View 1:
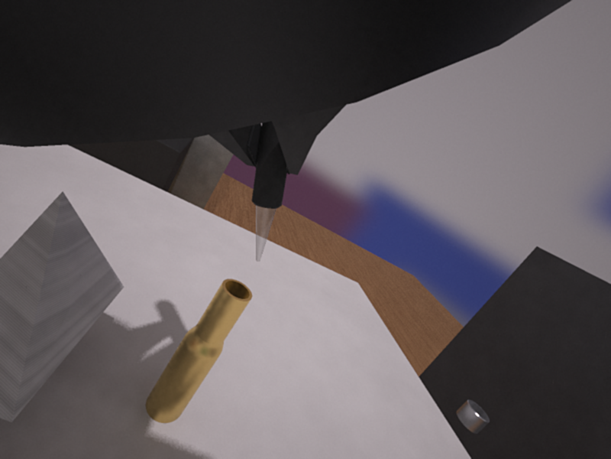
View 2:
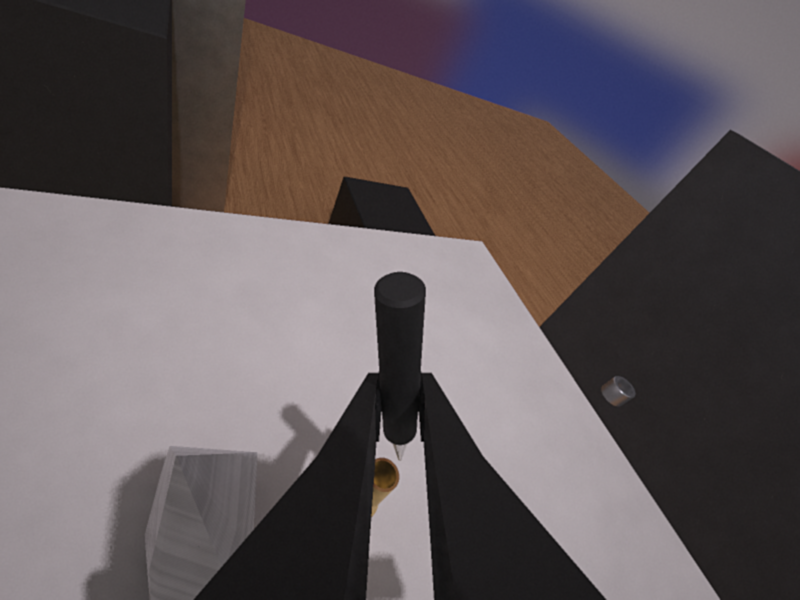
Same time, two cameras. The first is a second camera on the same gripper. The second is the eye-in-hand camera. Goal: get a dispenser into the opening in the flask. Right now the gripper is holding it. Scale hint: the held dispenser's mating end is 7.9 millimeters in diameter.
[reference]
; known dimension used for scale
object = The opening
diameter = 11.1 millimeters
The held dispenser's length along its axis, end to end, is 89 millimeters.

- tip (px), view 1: [257, 260]
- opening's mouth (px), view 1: [237, 289]
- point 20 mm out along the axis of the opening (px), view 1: [261, 250]
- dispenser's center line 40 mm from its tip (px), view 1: [273, 159]
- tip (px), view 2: [400, 458]
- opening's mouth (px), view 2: [383, 474]
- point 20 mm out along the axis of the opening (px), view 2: [402, 453]
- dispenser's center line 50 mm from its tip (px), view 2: [400, 385]
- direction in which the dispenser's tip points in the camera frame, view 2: [0.00, 0.71, 0.71]
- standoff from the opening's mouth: 0.0155 m
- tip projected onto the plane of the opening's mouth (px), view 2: [385, 474]
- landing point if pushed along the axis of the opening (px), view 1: [239, 290]
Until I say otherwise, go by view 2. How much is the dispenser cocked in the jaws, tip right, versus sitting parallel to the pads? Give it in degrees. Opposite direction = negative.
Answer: 0
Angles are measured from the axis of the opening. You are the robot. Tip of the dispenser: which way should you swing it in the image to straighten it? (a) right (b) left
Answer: b
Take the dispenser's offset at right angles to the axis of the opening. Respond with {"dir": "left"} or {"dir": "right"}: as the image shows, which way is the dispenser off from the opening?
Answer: {"dir": "right"}
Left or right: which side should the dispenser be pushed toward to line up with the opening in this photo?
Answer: left
